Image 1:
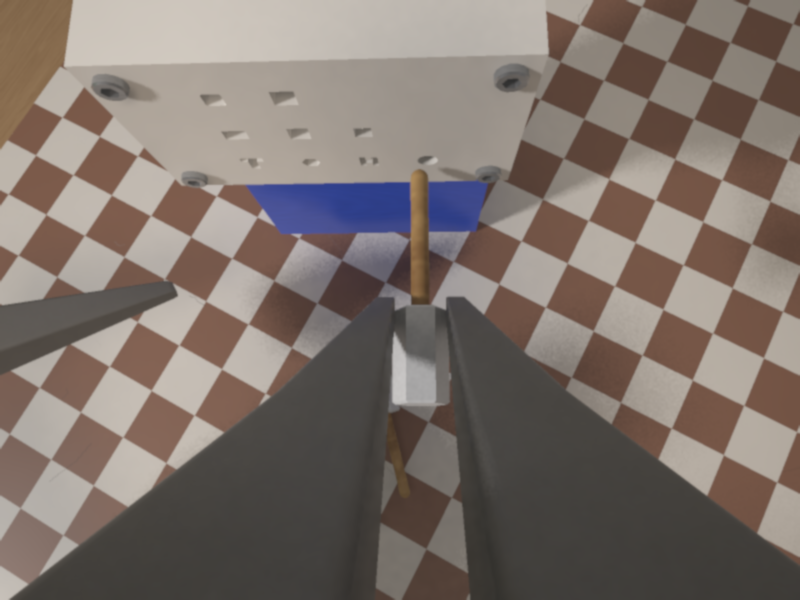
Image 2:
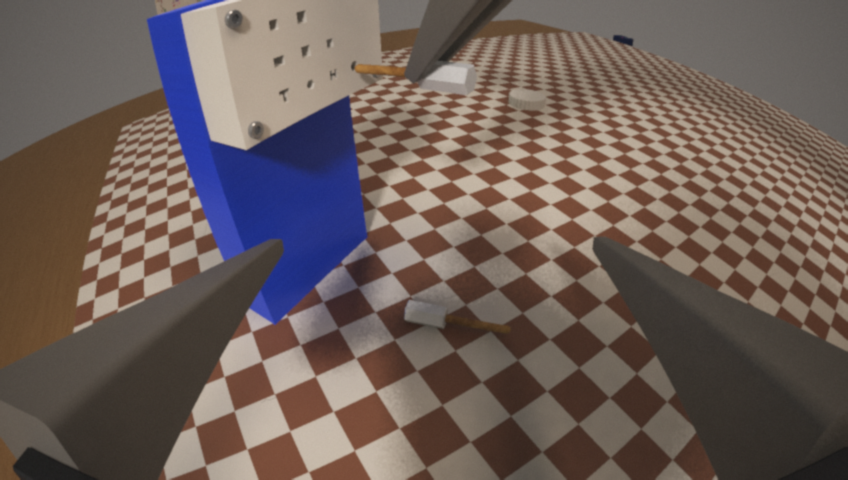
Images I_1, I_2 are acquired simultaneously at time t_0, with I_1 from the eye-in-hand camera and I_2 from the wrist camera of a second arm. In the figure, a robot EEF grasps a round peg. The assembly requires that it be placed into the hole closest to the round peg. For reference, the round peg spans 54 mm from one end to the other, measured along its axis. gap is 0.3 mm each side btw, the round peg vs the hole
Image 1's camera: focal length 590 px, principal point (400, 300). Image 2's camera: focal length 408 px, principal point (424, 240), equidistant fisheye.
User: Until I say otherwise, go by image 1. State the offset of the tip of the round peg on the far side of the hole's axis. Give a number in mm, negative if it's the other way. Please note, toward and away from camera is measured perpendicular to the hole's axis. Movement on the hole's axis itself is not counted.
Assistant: 0.4

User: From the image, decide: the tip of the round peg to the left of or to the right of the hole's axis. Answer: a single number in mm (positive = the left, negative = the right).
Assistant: 1.9

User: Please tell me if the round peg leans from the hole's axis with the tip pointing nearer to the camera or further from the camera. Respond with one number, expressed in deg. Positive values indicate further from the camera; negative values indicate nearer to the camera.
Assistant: 1
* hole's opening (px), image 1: (427, 160)
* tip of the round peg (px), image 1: (419, 170)
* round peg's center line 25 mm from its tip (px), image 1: (420, 271)
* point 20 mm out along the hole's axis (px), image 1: (428, 241)
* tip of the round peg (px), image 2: (355, 68)
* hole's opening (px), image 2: (354, 66)
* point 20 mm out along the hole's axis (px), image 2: (391, 69)
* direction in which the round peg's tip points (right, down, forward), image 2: [-0.86, -0.28, 0.42]
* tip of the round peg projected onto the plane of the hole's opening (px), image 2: (351, 68)
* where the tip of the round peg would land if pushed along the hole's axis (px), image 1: (419, 161)

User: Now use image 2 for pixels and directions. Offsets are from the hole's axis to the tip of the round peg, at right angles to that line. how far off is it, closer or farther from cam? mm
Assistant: closer, 1.7 mm

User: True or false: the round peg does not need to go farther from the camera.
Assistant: False
